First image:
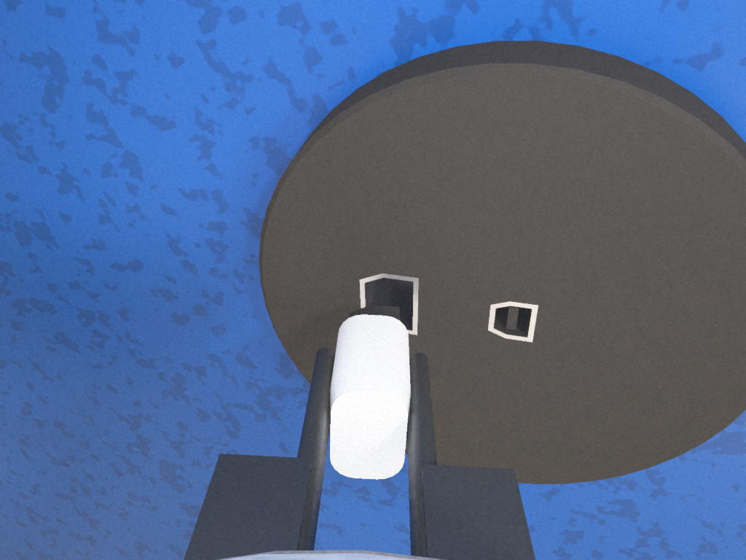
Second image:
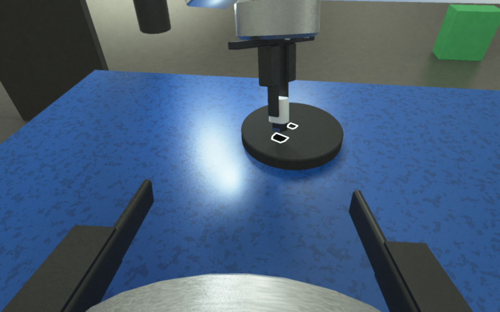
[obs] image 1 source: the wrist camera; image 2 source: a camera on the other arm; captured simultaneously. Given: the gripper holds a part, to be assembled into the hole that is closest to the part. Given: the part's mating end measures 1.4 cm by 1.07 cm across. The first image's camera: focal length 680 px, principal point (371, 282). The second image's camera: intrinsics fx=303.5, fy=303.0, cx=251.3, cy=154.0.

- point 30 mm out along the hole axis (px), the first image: (355, 396)
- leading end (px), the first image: (373, 332)
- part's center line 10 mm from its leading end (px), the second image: (279, 121)
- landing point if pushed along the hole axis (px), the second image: (278, 138)
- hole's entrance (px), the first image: (388, 303)
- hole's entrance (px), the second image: (279, 138)
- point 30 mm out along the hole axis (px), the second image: (280, 115)
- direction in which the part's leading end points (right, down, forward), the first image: [0.03, -0.44, 0.90]
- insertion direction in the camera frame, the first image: [0.25, -0.60, 0.76]
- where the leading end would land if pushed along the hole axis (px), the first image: (384, 302)
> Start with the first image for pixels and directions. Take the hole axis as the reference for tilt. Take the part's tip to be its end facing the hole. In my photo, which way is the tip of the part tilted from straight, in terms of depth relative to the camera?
Away from the camera
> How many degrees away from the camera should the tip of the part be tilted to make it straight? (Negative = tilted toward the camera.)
-14.8°
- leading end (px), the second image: (279, 130)
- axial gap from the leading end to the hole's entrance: 10.8 mm
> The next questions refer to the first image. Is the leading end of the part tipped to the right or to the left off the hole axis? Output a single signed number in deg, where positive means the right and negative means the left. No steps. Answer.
-8.9
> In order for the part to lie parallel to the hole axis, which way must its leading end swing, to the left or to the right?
right
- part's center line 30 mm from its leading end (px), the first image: (369, 416)
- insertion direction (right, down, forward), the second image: [0.01, 0.77, 0.64]
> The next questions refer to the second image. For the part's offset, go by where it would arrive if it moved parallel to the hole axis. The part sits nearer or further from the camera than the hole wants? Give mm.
Nearer, 0.9 mm.
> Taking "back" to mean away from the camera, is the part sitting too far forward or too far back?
too far forward
